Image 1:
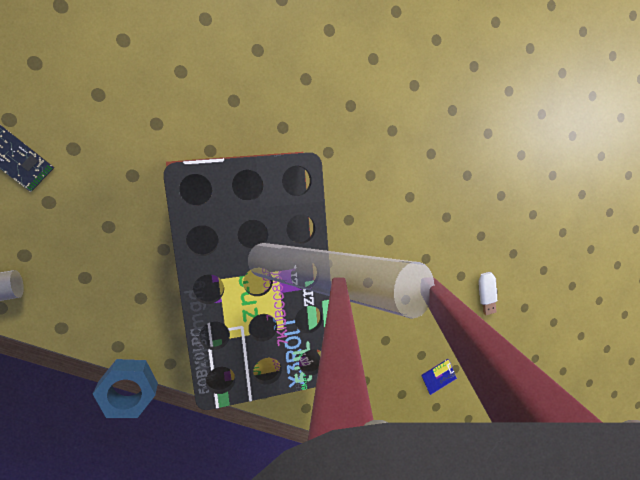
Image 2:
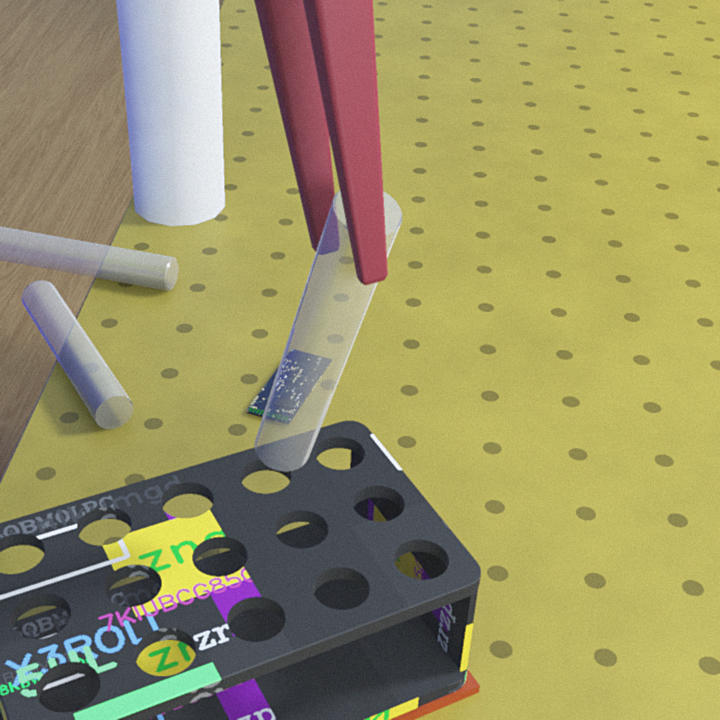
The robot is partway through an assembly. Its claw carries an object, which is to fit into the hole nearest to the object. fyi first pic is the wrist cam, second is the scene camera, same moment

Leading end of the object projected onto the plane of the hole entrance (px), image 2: (281, 535)
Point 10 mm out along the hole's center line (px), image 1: (254, 237)
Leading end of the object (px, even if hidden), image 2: (281, 449)
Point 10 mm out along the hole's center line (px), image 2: (301, 509)
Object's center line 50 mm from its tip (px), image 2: (312, 363)
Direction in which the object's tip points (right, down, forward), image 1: [-0.55, -0.05, 0.83]
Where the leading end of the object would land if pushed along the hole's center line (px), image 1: (254, 246)
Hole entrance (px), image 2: (301, 529)
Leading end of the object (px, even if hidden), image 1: (262, 259)
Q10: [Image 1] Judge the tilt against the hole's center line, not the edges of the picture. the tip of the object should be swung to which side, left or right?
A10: right
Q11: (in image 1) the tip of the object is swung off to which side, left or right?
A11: left
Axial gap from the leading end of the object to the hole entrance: 42.6 mm
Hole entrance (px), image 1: (253, 234)
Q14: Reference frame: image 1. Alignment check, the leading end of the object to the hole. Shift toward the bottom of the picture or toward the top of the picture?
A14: Up
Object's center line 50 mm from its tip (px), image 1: (308, 269)
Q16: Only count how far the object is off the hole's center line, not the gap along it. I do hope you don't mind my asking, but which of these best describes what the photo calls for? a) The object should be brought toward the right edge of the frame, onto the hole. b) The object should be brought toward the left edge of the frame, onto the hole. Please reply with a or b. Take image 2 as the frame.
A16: a
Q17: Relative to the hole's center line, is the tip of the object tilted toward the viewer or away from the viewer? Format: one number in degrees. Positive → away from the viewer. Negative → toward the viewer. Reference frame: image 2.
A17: 16
